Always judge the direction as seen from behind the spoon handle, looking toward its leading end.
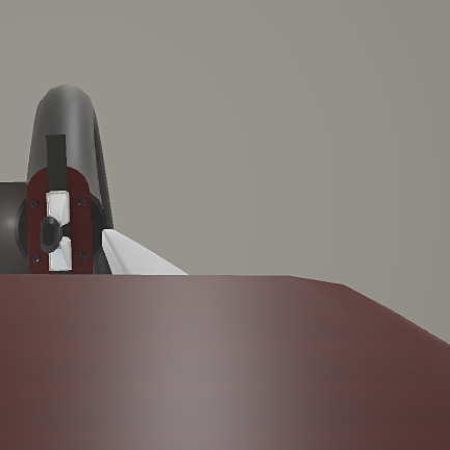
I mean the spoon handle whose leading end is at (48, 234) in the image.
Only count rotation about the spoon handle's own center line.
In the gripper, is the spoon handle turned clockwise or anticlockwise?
Anticlockwise
